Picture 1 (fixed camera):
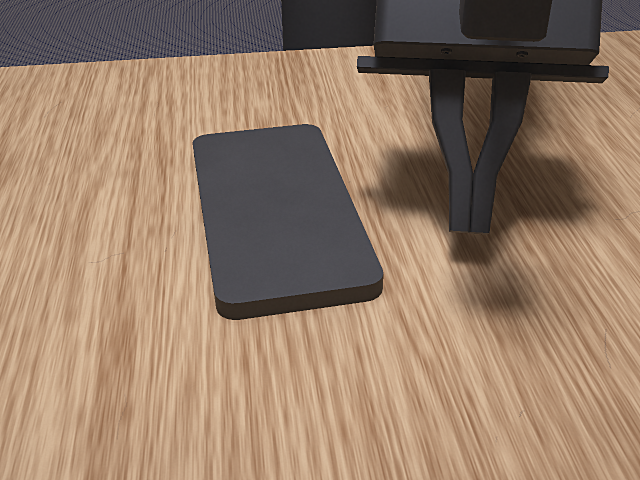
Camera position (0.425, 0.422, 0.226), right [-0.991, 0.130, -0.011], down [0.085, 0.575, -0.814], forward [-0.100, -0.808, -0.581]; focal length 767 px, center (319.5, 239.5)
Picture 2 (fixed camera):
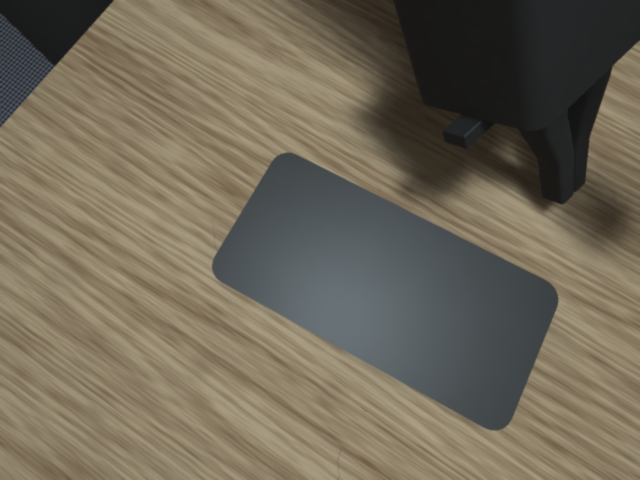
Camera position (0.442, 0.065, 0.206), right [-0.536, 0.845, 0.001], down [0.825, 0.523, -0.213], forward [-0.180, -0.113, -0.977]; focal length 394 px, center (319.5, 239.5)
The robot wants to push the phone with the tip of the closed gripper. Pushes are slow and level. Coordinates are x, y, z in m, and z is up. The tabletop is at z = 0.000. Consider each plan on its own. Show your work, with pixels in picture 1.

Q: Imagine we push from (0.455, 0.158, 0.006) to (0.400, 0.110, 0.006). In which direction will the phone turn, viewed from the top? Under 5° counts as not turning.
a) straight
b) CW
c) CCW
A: Center of mass: (276, 206)
Path: (180, 307) to (294, 235)
Looking along the push, its line passes 0.027 m right of the center of mass.
Pushing on the right turns it counterclockwise.
Answer: c

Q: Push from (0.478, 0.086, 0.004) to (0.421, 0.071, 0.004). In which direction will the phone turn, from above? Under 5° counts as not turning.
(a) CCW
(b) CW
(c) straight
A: Center of mass: (276, 206)
Path: (137, 223) to (246, 199)
Looking along the push, its line passes 0.013 m left of the center of mass.
Pushing on the left turns it clockwise.
Answer: b

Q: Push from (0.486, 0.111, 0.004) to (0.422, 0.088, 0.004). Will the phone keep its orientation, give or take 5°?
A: Center of mass: (276, 206)
Path: (118, 253) to (247, 217)
Looking along the push, its line passes 0.002 m right of the center of mass.
That leaves almost no lever to turn it.
Answer: Yes

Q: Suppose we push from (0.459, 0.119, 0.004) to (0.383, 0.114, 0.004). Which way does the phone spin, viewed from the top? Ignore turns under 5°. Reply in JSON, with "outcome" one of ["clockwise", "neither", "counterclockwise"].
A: Center of mass: (276, 206)
Path: (173, 258) to (329, 238)
Looking along the push, its line passes 0.034 m right of the center of mass.
Pushing on the right turns it counterclockwise.
Answer: {"outcome": "counterclockwise"}

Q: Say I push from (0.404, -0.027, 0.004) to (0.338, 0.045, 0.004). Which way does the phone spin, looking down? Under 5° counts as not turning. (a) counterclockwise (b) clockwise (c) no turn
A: Center of mass: (276, 206)
Path: (266, 116) to (389, 164)
Looking along the push, its line passes 0.075 m left of the center of mass.
Pushing on the left turns it clockwise.
Answer: b

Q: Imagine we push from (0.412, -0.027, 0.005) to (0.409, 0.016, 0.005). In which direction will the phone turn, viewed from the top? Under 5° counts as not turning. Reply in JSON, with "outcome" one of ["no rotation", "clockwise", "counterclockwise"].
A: Center of mass: (276, 206)
Path: (253, 117) to (262, 148)
Looking along the push, its line passes 0.002 m left of the center of mass.
That leaves almost no lever to turn it.
Answer: {"outcome": "no rotation"}
